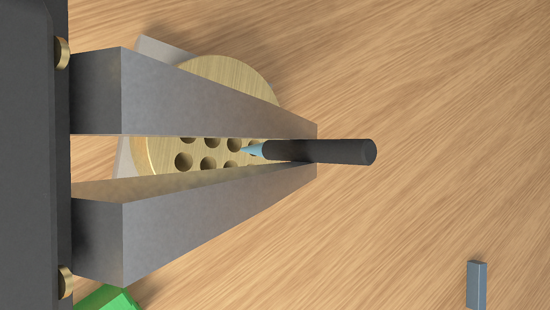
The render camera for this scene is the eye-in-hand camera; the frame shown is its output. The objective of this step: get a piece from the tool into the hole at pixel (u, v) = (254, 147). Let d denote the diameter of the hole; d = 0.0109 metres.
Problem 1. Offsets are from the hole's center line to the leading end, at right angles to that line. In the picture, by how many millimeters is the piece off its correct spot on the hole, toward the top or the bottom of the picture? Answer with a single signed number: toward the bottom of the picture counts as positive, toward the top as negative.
+1.2 mm
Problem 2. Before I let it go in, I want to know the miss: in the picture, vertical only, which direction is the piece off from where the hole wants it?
Down
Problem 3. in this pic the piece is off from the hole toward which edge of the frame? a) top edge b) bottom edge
b
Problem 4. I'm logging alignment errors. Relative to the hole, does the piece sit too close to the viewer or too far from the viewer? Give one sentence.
It sits too close to the viewer.
